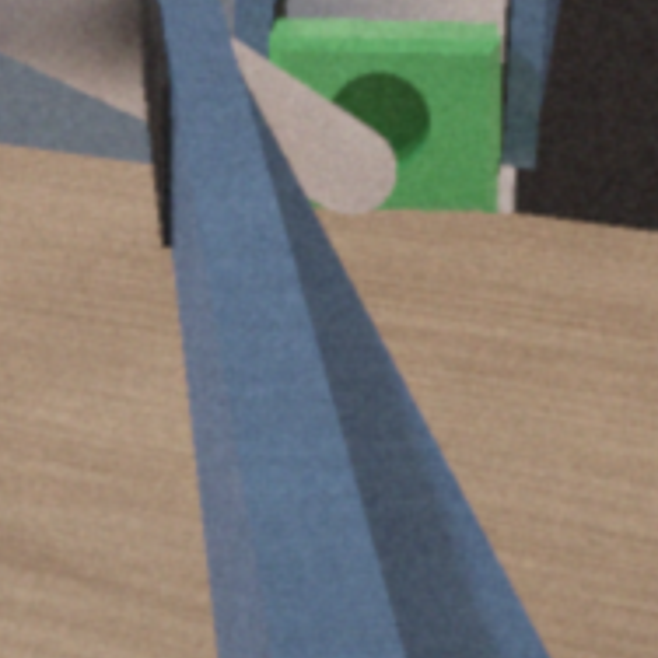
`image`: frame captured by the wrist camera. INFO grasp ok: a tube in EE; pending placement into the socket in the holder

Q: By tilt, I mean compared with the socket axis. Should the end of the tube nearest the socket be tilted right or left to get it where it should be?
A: left

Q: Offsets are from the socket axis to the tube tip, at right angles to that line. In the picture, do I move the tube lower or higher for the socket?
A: Move it higher in the picture.

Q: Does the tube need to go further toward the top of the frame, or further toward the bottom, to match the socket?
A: Further toward the top

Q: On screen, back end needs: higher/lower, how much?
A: Lower, 18°

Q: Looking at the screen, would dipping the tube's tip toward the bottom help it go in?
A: No
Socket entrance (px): (379, 123)
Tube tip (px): (352, 170)
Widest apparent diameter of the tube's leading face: 87 px
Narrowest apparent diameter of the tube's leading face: 85 px
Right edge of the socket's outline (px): (431, 124)
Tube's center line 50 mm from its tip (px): (223, 97)
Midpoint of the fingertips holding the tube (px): (50, 12)
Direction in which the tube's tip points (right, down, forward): [0.30, 0.24, 0.92]

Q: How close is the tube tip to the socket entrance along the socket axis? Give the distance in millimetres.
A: Unclear from nearly end-on: probably 8 to 33 mm. A side view would help.
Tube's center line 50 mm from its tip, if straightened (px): (336, 292)
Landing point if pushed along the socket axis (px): (356, 145)
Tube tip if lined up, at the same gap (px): (377, 146)
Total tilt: 21°
